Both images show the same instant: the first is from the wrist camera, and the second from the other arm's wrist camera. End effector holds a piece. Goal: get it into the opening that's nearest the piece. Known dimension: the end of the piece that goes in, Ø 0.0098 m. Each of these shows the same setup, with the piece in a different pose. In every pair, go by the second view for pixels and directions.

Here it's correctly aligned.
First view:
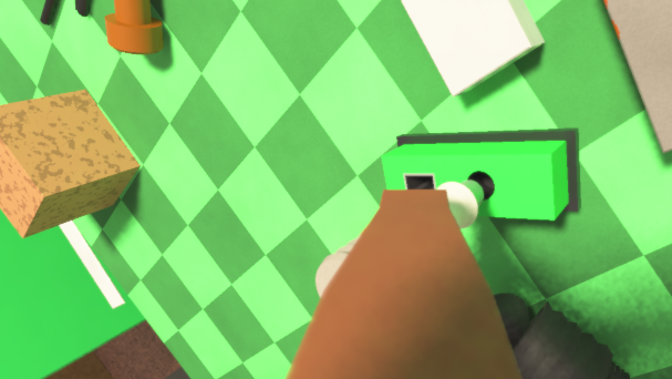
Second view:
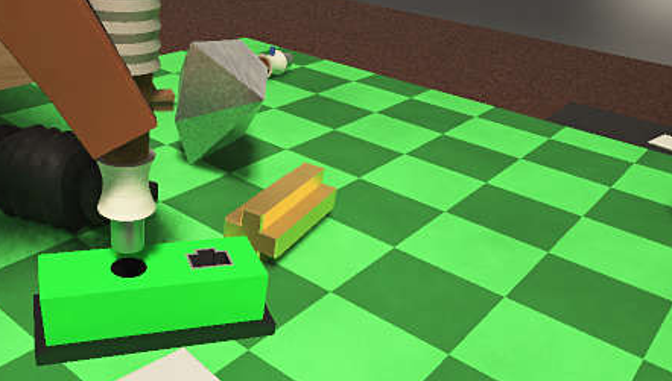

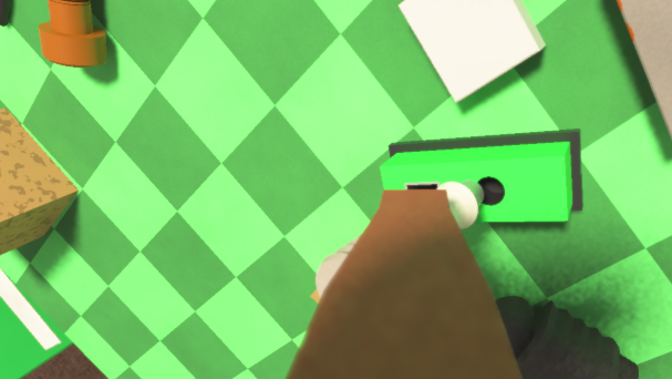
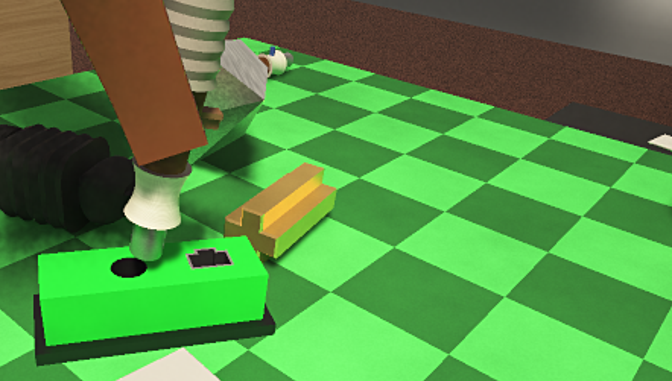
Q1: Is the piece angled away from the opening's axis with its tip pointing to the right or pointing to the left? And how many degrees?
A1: 10° left
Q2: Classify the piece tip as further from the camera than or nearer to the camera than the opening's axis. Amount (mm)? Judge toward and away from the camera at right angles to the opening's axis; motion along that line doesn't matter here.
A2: 1 mm nearer

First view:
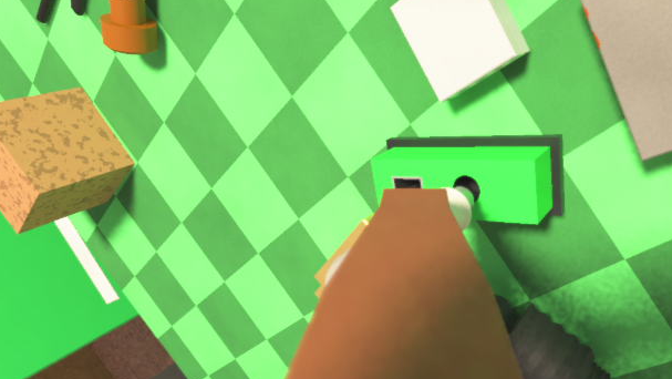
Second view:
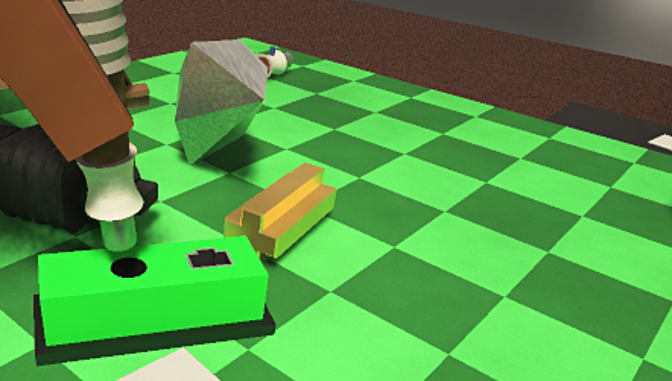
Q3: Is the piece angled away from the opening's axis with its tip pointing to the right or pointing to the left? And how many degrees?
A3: 6° right
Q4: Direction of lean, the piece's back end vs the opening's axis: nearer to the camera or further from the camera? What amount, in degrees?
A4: 3° nearer

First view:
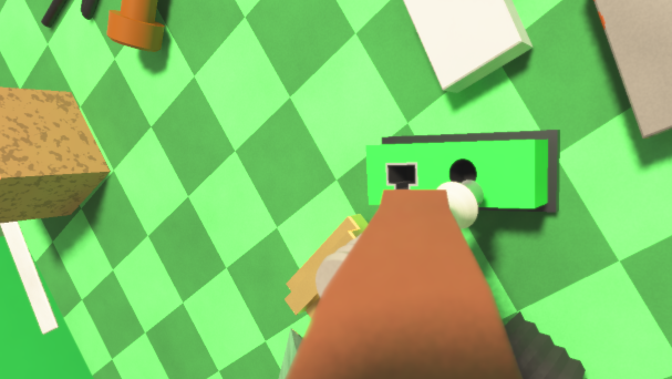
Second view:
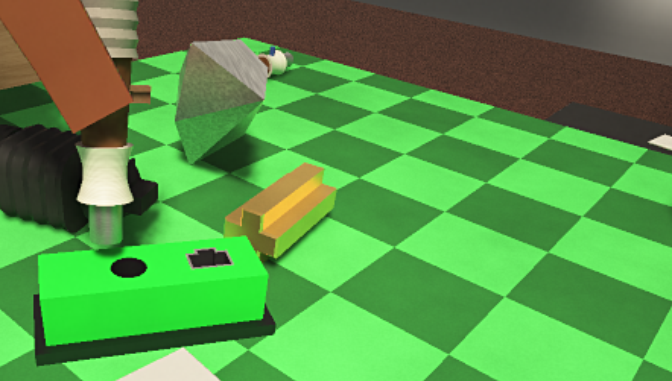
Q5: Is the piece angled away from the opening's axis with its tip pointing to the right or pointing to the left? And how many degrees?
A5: 2° left
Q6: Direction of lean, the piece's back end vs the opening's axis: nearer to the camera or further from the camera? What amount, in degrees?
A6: 14° further
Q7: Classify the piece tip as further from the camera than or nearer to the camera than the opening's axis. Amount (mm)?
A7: 6 mm further
